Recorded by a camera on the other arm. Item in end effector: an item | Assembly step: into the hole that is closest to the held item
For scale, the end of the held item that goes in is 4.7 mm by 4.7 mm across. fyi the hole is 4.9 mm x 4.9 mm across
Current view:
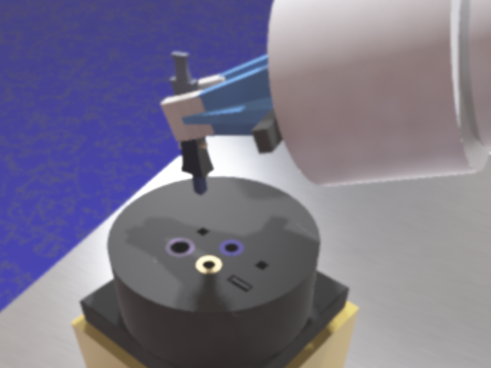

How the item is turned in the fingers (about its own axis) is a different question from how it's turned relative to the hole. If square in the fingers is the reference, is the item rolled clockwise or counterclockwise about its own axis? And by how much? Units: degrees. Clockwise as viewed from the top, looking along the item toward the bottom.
Unclear from this view: somewhere between 55° clockwise and 1° counterclockwise. A closer look or another angle would help.

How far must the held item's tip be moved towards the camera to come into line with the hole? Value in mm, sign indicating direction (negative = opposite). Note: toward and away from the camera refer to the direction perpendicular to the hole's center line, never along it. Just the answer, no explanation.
5.2

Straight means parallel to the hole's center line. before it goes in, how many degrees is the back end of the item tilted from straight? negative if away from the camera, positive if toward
-5°

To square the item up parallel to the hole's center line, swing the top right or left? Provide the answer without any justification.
right

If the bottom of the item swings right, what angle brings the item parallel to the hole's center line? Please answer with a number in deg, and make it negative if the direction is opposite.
-5

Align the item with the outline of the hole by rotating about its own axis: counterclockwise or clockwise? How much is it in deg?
Can't tell exactly from this view: somewhere between 35° clockwise and 22° counterclockwise. A closer look or another angle would help.

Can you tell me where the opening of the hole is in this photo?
(203, 231)

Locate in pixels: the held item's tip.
(201, 193)

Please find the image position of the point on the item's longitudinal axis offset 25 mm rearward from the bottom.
(193, 144)

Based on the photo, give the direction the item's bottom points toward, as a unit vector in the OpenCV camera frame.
[0.08, 0.73, 0.68]

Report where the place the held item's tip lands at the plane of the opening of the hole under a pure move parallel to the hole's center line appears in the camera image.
(203, 225)
